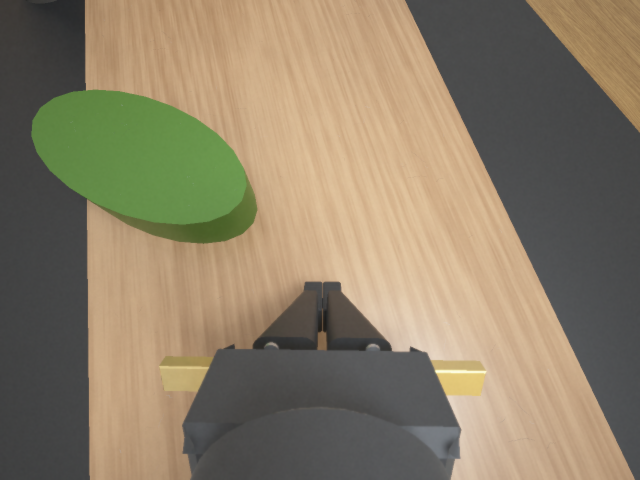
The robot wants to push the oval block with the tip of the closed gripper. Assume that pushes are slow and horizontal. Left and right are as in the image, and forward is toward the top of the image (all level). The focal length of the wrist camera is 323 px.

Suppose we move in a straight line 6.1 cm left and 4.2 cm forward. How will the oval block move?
It slides along with almost no turn.

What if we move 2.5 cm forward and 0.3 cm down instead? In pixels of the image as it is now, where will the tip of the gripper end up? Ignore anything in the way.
(322, 248)
